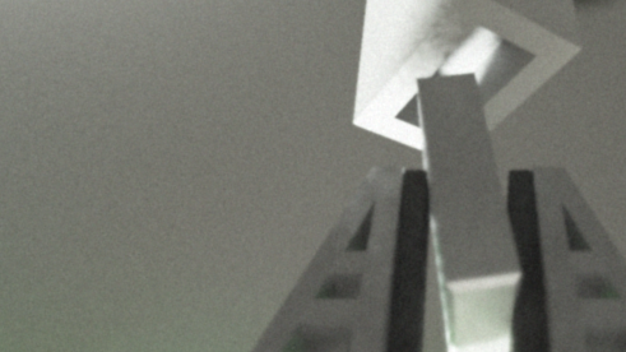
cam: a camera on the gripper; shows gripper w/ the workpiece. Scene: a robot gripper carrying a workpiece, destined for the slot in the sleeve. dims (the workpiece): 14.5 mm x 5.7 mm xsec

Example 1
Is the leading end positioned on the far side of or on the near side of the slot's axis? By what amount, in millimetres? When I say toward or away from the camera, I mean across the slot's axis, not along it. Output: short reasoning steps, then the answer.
Leading end at (446, 121), slot at (461, 88)
Gap along the axis ≈ 2.5 mm
Pushed straight in, it lands at (446, 103)
Its miss has a component of 15.2 px to the far side
Scale that way ≈ 6.36 px/mm
Offset = 15.2 / 6.36 = 2.4 mm
So: far side, 2.4 mm
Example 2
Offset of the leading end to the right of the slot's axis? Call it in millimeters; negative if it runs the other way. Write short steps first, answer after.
Leading end at (446, 121), slot at (461, 88)
Gap along the axis ≈ 2.5 mm
Pushed straight in, it lands at (446, 103)
Its miss has a component of 14.7 px left
Scale that way ≈ 9.5 px/mm
Offset = 14.7 / 9.5 = 1.5 mm
So: -1.5
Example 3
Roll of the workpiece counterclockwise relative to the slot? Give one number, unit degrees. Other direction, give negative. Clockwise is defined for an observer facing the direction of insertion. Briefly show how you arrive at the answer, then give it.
Across its leading end, its midline runs from (424, 124) to (468, 119)
Matched to the slot, that would run from (428, 115) to (464, 127)
So it's rolled about 35° counterclockwise
So: +35
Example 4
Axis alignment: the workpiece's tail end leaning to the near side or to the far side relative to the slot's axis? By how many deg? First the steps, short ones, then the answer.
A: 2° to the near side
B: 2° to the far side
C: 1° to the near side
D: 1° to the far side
If it were straight, the workpiece would be seen about 50° from end-on
It's seen about 48° from end-on
Its tail end leans 50 - 48 = 2° to the near side, so its leading end points to the far side
So: A
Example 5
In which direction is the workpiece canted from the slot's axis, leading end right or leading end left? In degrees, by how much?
left, 7°
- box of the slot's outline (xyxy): [392, 25, 537, 140]
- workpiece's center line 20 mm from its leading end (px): (477, 296)
